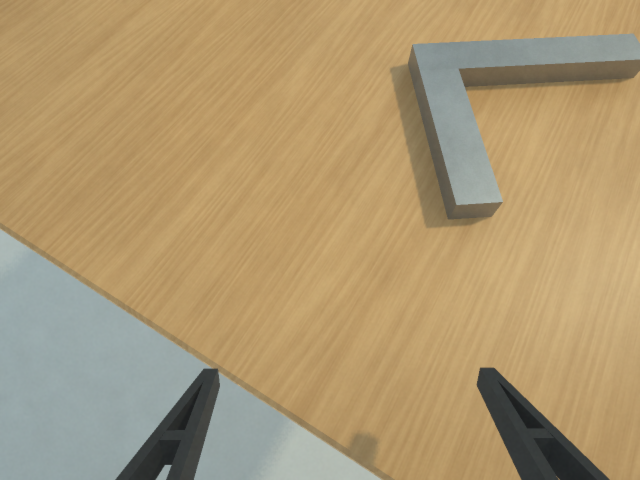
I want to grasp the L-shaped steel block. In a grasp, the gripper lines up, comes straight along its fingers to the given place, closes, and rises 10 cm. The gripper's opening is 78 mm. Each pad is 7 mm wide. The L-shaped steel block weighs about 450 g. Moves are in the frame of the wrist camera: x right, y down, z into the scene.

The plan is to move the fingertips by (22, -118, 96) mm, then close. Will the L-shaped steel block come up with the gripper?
No

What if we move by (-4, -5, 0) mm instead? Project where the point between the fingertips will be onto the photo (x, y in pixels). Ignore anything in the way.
(336, 359)

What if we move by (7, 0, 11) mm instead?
(369, 365)

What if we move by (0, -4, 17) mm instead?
(345, 349)

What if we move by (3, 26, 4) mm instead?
(357, 457)
